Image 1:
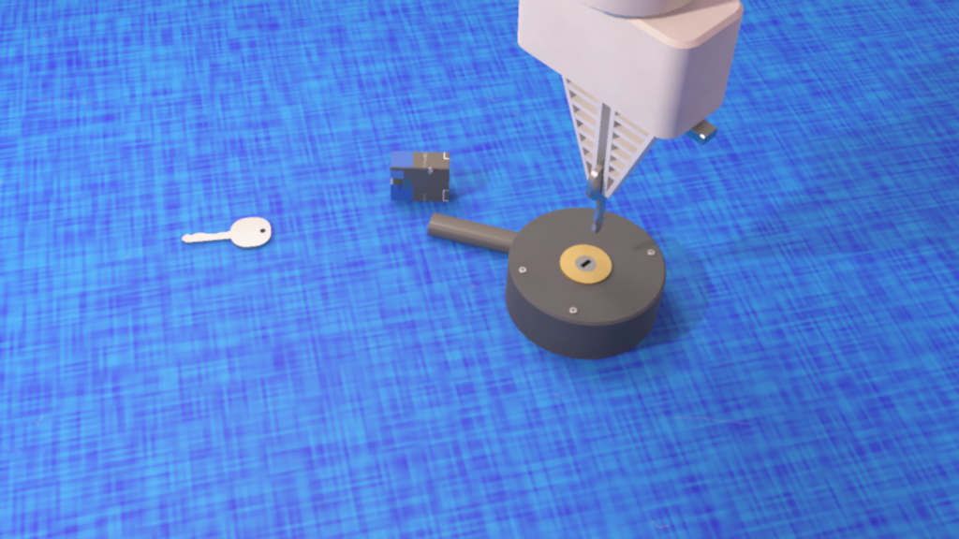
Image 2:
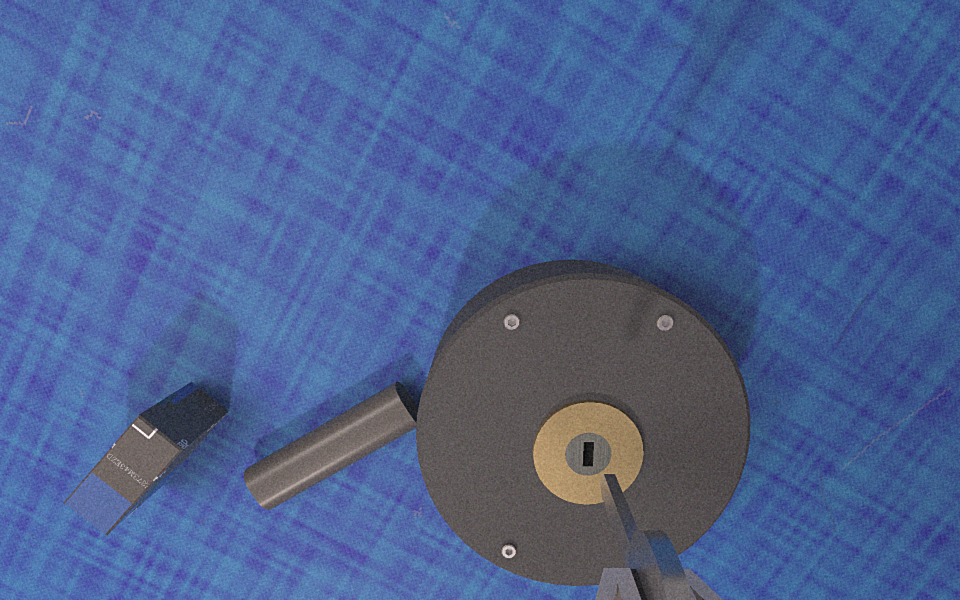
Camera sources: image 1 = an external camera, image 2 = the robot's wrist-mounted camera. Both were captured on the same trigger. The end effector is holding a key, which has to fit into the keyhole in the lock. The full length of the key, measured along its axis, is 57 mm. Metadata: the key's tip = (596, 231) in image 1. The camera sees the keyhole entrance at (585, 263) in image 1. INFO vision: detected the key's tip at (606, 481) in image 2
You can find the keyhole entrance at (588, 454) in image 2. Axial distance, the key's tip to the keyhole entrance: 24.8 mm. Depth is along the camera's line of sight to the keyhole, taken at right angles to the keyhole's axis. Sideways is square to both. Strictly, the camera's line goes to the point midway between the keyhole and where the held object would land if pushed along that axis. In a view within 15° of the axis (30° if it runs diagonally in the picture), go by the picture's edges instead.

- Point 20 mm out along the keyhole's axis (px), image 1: (589, 241)
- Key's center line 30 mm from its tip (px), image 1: (601, 195)
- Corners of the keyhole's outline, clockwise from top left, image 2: (583, 441), (594, 442), (593, 466), (582, 466)
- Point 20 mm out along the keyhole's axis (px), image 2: (602, 489)
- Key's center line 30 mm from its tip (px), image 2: (636, 562)
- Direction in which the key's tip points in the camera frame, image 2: [0.02, -0.21, 0.98]
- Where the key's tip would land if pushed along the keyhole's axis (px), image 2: (588, 438)
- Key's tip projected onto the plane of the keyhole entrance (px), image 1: (591, 259)

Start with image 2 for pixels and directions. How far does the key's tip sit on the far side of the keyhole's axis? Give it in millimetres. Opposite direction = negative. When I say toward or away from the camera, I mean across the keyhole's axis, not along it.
-5

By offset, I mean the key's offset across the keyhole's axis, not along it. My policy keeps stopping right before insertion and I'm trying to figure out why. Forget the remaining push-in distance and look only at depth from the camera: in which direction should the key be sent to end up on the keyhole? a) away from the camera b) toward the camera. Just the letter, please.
a

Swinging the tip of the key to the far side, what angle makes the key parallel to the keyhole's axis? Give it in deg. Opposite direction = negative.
1

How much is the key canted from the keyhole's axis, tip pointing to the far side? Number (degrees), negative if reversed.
-1

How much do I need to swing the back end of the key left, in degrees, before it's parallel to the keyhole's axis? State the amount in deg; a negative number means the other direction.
-1

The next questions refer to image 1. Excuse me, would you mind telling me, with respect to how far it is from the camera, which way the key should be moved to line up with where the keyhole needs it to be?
Nearer the camera

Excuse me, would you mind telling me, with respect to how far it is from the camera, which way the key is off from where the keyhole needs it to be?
Too far from the camera
